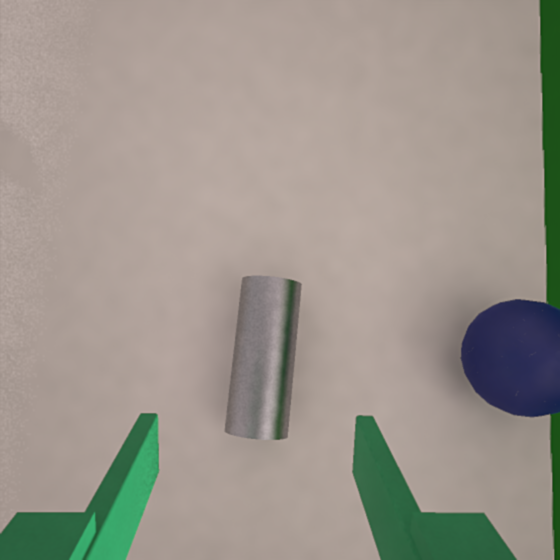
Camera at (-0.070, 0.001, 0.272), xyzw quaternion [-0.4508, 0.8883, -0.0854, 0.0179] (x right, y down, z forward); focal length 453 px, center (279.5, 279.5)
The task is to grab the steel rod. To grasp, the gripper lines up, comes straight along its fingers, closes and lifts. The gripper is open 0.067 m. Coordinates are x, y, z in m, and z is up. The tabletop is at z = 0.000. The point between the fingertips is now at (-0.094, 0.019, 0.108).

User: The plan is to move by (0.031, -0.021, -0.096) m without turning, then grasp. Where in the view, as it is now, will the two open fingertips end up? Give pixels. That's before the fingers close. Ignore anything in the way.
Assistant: (196, 342) and (314, 344)

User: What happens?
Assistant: It's held firmly, and lifts cleanly.
